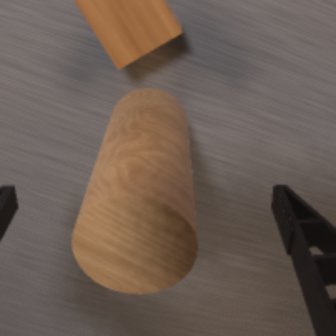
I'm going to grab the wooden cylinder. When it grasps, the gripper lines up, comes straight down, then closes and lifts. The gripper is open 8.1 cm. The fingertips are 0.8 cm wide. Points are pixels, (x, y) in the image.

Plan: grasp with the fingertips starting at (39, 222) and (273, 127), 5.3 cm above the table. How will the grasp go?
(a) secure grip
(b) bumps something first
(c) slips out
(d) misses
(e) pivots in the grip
a
